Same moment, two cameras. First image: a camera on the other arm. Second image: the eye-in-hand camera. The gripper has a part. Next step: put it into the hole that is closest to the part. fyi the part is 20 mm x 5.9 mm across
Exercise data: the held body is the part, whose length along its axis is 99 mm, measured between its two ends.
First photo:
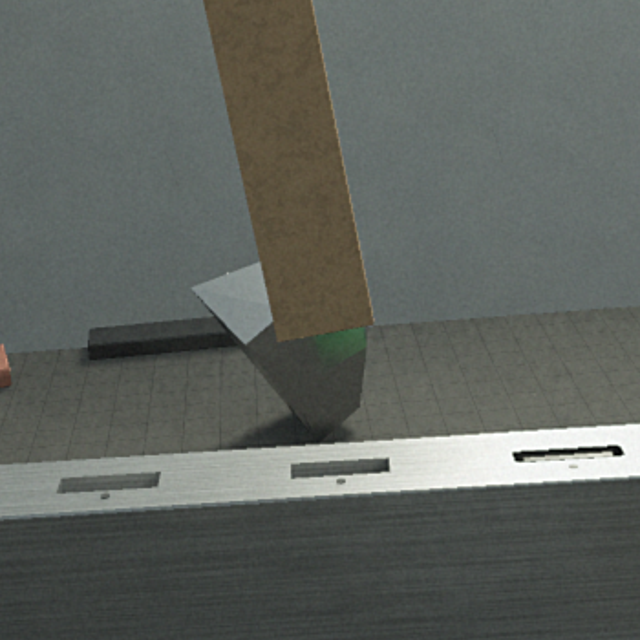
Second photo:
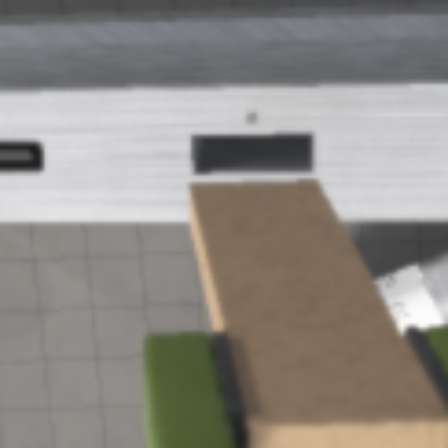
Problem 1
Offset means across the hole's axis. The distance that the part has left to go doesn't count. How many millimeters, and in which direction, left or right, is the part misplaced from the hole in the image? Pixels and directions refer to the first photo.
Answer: 1 mm, left
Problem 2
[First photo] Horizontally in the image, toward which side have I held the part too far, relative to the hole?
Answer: The left.
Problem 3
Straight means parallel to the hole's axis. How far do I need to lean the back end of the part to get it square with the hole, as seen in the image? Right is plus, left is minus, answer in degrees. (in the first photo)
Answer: 8°
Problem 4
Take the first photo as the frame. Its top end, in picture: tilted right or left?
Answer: left
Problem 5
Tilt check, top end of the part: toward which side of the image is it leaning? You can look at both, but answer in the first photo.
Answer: Left
